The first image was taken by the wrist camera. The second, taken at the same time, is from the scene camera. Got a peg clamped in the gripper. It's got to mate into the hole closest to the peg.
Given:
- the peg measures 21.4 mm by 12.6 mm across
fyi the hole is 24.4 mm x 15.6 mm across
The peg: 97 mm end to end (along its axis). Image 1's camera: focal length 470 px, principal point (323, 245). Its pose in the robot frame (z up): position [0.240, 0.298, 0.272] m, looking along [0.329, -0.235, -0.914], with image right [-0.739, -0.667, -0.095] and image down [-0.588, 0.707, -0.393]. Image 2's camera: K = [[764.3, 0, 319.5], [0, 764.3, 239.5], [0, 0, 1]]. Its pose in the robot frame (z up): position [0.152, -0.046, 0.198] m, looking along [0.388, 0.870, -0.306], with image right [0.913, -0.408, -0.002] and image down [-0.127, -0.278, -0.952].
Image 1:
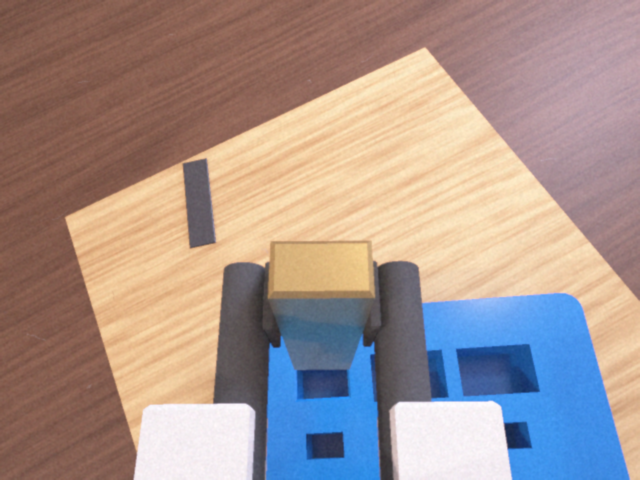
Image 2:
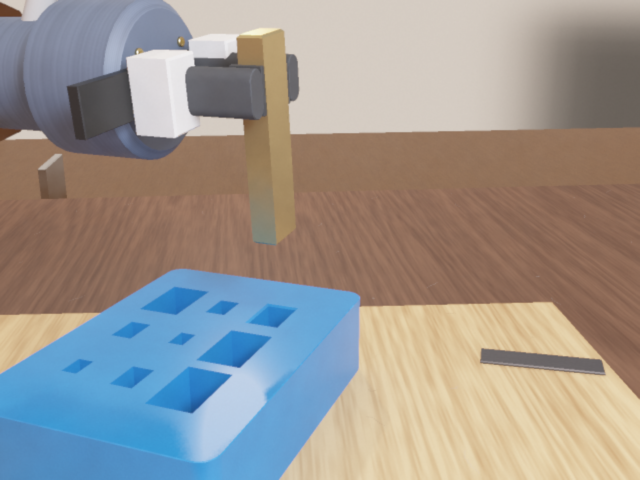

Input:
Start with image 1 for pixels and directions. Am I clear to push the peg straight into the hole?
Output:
Not yet. Swing the peg's upper end 5.5° to the left, pivoting on its tip. Roll it 2.3° anticlockwise, as seen from its upper end. Shift the peg 4.2 mm to the left and 4.8 mm toward the bottom of the picture. Then guide it straight in.
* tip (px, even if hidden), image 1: (321, 353)
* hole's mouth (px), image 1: (322, 380)
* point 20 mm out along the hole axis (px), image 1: (317, 374)
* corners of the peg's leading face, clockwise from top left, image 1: (297, 340), (345, 340), (346, 366), (297, 367)
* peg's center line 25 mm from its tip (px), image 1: (321, 340)
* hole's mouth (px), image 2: (272, 315)
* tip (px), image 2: (274, 236)
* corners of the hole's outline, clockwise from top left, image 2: (247, 322), (268, 304), (295, 308), (276, 326)
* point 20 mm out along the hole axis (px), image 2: (271, 278)
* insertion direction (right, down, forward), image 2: [0.00, 0.95, 0.31]
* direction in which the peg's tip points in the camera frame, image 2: [0.04, 0.92, 0.39]
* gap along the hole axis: 43.7 mm
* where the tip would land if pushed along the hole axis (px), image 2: (276, 319)
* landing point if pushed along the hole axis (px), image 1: (330, 370)
